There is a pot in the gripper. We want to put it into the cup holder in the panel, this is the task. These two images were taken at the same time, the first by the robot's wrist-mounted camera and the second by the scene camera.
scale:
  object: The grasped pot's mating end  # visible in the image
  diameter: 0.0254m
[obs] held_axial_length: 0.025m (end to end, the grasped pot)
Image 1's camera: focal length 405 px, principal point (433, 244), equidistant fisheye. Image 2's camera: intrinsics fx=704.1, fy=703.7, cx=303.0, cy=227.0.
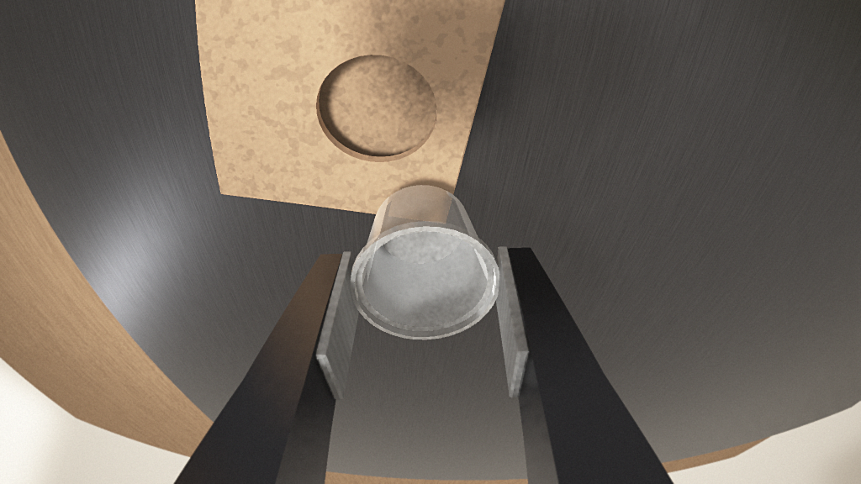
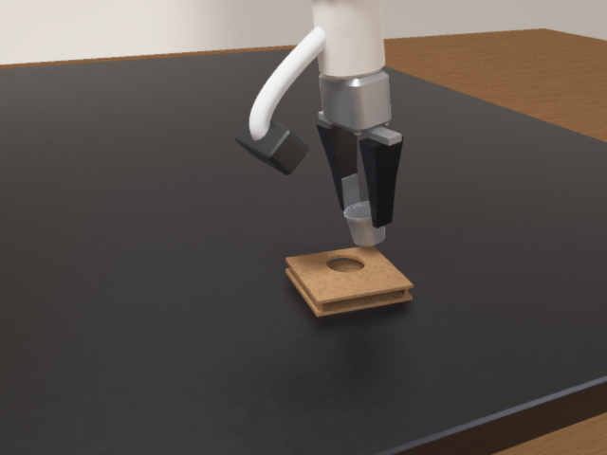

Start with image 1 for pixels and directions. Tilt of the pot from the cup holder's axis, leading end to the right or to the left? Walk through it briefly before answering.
Leading end at (421, 227)
20 mm back along its center line: (424, 274)
If it were straight, that would be at (418, 285)
The difference has a component of 4.0 px to the right
At about 4.31 px/mm, that's 4.0 / 4.31 = 0.9 mm
Its back end leans asin(0.9 / 20) = 3° that way, so its leading end points to the left
=> left

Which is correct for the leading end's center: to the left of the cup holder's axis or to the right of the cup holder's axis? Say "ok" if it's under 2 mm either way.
right

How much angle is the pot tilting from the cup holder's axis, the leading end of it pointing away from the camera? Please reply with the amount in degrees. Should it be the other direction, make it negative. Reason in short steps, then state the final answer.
Leading end at (421, 227)
20 mm back along its center line: (424, 274)
If it were straight, that would be at (418, 285)
The difference has a component of 10.3 px nearer to the camera
At about 2.76 px/mm, that's 10.3 / 2.76 = 3.7 mm
Its back end leans asin(3.7 / 20) = 11° that way, so its leading end points further from the camera
=> 11

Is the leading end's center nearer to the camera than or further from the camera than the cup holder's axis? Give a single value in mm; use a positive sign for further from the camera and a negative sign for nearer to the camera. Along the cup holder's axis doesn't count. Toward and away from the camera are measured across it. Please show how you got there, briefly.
Image 1: leading end at (421, 227), cup holder at (375, 112)
Image 2: leading end at (369, 238), cup holder at (345, 263)
Let g be the gap along the axis, d the offset away from image 1's camera, and s the offset to the right in image 1
s ≈ 15.9 mm
In image 1 it looks 25.8 mm out along the axis: 0.47 g + 0.87 d - 0.15 s = 25.8
In image 2 it looks 20.5 mm out along the axis: 0.89 g + 0.18 d + 0.41 s = 20.5
Solving: g = 10.3 mm, d = 26.8 mm
=> 26.8

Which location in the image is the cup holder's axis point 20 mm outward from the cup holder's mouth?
(362, 156)

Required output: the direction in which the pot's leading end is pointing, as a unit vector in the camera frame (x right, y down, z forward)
[-0.06, -0.58, 0.81]

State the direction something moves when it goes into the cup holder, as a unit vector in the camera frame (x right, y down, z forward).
[0.02, -0.71, 0.70]

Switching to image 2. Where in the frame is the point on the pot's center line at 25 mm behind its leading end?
(364, 210)

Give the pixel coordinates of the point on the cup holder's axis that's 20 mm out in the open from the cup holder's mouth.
(346, 239)

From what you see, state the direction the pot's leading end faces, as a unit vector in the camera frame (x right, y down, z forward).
[0.18, 0.89, 0.42]

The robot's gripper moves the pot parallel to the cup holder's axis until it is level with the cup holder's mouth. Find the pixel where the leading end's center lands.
(368, 250)

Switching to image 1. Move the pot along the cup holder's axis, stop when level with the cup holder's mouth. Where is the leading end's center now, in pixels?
(422, 203)
